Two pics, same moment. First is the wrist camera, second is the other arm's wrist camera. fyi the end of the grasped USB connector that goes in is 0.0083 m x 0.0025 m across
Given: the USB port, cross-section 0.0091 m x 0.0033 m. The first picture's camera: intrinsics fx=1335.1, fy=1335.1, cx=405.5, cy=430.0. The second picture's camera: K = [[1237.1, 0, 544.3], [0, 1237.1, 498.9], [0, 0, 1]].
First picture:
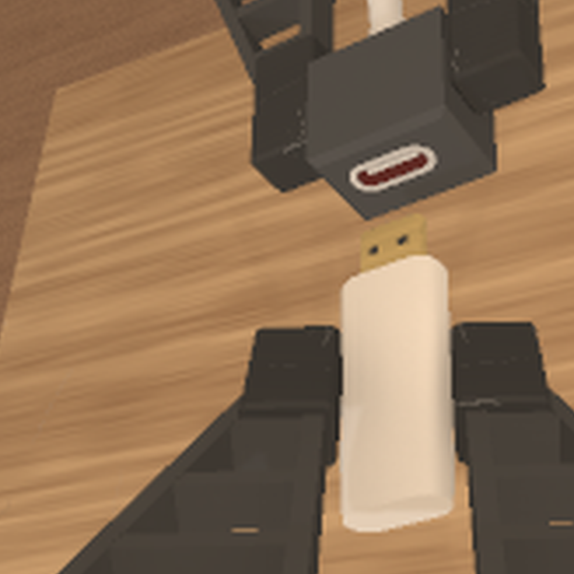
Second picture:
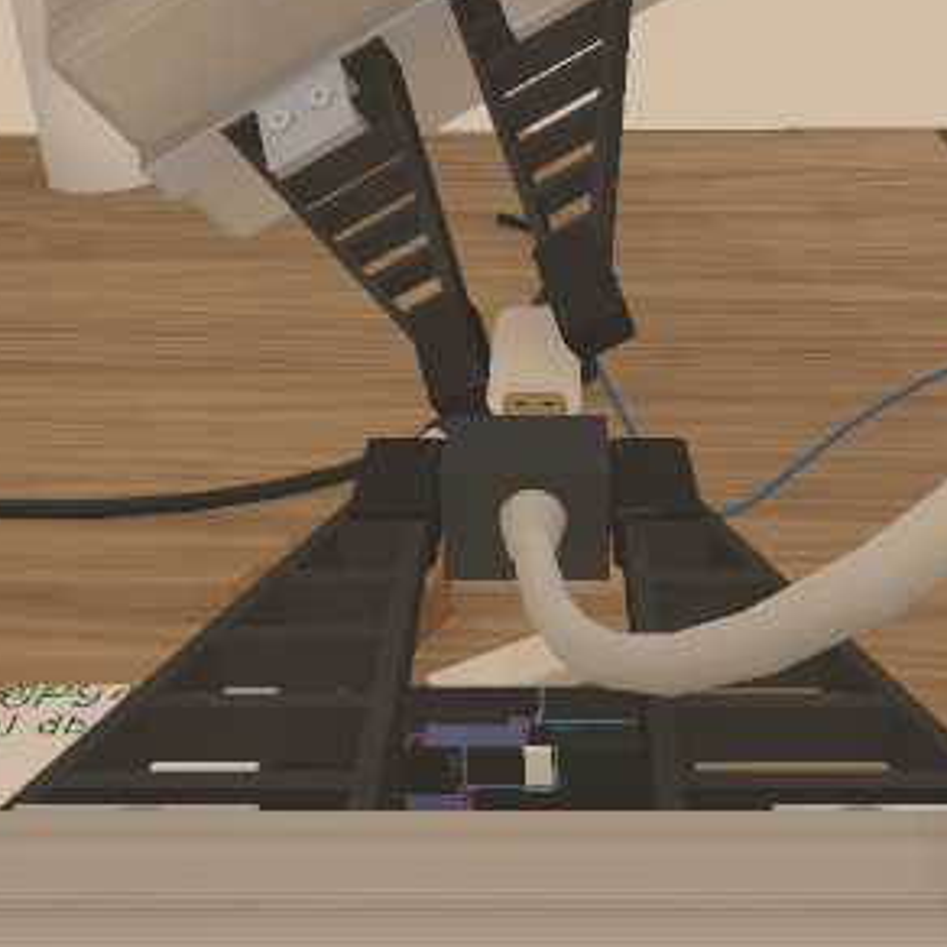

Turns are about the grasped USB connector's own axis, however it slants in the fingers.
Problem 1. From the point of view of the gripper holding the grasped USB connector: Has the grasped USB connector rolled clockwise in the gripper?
no
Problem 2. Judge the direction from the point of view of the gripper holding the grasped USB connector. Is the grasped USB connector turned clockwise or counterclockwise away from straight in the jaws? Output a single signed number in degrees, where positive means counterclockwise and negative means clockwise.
29
